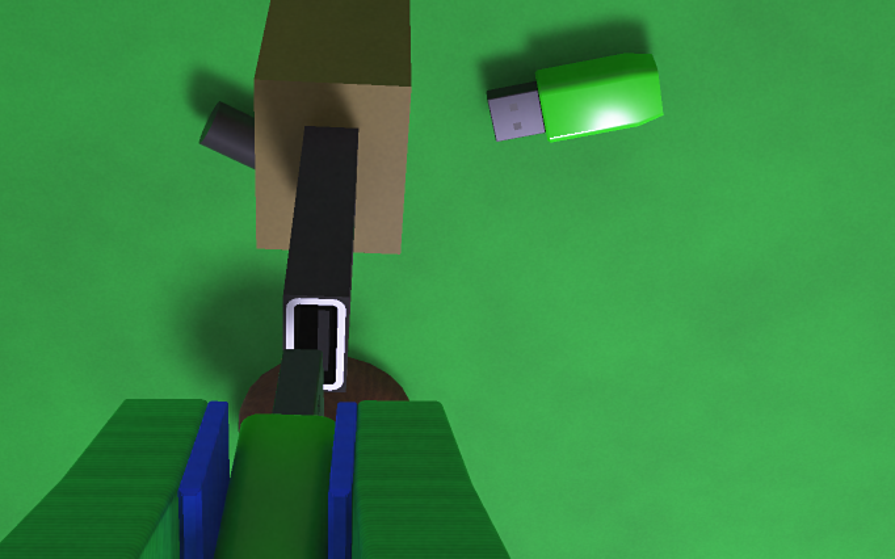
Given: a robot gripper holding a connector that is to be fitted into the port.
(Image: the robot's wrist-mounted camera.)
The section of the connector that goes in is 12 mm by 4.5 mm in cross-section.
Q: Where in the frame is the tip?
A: (304, 387)
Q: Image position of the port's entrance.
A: (315, 345)
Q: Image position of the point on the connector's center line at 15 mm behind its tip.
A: (289, 486)
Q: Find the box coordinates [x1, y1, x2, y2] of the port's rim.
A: [293, 303, 338, 384]
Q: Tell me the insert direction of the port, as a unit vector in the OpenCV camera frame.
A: [-0.02, -0.54, 0.84]
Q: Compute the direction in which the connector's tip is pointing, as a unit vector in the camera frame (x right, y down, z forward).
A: [0.02, -0.54, 0.84]
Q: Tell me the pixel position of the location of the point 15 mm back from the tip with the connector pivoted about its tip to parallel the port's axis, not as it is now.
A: (294, 486)
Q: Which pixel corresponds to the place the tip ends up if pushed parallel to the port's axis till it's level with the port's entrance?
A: (308, 342)
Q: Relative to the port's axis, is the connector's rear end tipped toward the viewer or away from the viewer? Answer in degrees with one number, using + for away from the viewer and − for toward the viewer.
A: 0
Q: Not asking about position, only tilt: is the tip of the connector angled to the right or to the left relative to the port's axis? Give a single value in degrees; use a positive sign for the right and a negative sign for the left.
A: 2
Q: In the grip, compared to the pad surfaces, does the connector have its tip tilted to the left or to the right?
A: right
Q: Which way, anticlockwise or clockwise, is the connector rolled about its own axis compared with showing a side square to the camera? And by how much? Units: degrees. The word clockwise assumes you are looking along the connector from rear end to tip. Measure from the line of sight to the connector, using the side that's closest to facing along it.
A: 8° anticlockwise
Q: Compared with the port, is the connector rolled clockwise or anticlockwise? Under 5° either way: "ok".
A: ok
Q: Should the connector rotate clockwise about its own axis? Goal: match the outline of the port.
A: yes
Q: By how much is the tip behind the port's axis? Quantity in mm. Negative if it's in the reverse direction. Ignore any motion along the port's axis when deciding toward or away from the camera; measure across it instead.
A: -0.3
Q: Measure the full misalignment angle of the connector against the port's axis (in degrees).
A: 2
